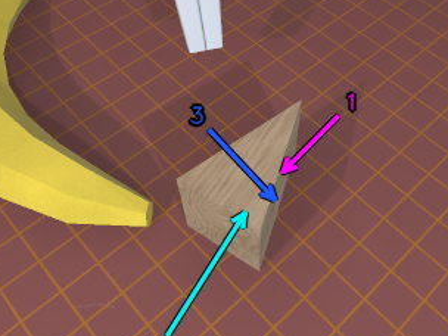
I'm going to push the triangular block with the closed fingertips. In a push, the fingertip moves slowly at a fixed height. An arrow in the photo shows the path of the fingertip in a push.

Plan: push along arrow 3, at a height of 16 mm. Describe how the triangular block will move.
It slides, and turns clockwise by about 35° (seen from above).
